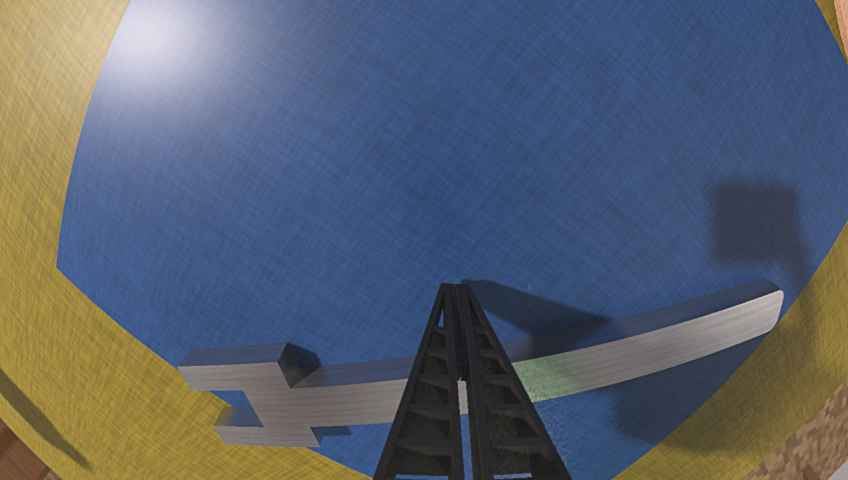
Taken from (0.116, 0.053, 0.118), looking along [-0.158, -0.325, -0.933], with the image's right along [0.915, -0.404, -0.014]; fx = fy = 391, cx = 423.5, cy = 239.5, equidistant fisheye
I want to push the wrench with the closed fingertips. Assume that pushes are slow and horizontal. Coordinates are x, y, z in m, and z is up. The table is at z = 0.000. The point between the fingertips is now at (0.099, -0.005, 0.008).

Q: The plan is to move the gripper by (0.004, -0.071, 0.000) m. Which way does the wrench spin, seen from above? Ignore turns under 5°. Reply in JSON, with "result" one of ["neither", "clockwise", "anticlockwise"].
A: {"result": "clockwise"}
